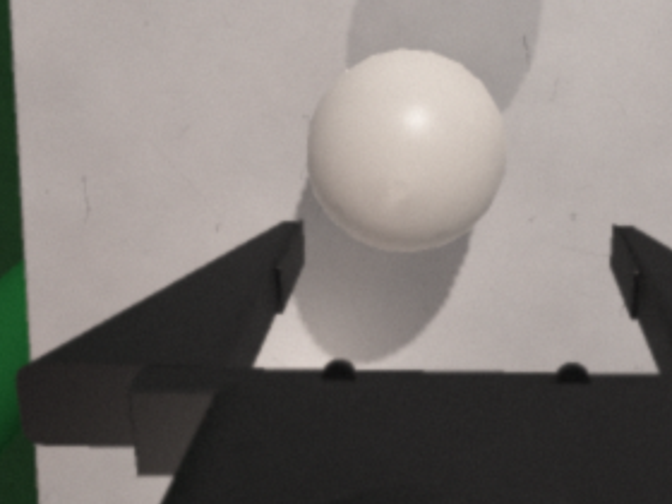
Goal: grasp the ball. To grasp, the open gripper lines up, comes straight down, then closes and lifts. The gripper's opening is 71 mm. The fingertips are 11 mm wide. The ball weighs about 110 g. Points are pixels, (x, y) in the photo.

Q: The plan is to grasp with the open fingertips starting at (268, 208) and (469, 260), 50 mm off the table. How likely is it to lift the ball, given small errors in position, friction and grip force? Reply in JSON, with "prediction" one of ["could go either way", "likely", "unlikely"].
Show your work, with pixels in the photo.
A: Way in: clear.
The fingers overlap it by 12 mm from their tips.
They meet a corner or a slope.
That's too steep for friction to hold.
Answer: {"prediction": "unlikely"}
